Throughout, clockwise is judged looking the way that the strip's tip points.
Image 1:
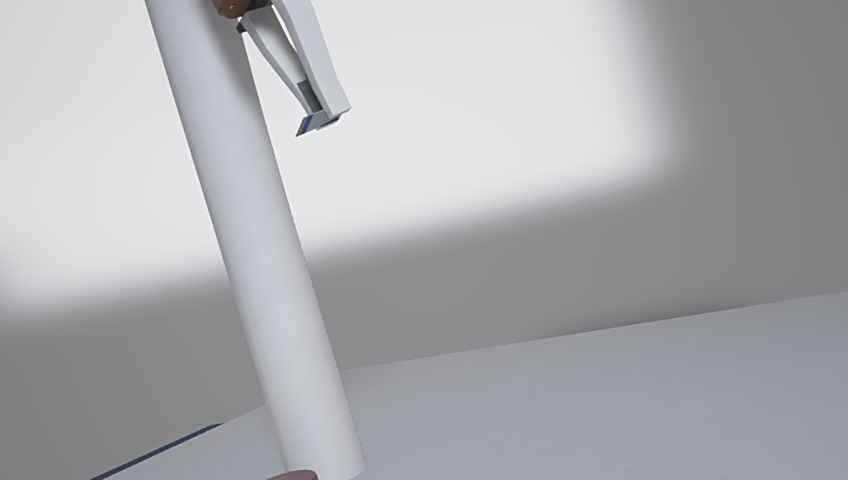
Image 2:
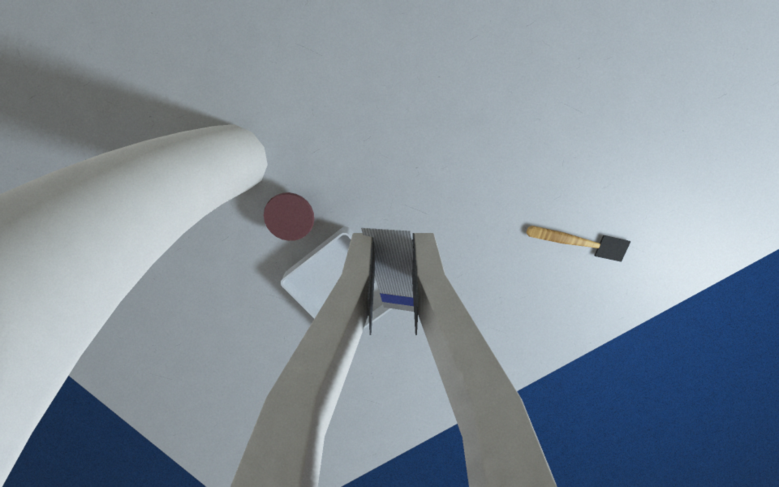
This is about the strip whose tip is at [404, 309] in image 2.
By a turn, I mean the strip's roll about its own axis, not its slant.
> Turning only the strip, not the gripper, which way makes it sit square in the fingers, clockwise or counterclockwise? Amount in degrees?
Counterclockwise, 19 degrees
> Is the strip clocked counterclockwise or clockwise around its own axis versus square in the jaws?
Clockwise
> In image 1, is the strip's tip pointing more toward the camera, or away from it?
Toward
